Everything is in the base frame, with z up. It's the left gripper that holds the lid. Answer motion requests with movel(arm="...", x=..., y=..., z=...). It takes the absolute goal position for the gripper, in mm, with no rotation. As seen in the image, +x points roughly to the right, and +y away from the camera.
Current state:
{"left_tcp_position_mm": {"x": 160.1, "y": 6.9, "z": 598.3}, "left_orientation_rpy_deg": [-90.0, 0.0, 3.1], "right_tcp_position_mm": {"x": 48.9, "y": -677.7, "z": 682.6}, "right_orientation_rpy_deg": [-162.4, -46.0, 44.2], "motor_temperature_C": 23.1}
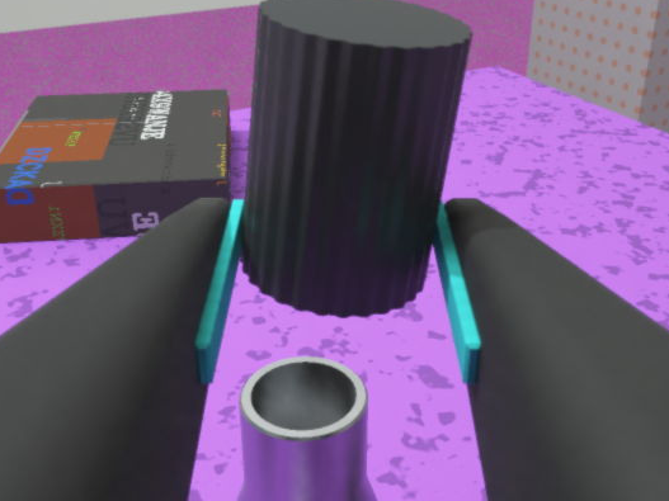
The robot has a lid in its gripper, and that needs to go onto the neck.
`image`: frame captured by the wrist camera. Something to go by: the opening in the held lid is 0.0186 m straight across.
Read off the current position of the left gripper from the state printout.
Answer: {"x": 160.1, "y": 6.9, "z": 598.3}
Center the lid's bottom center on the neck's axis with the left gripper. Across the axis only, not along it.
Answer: movel(arm="left", x=155.7, y=10.9, z=598.3)
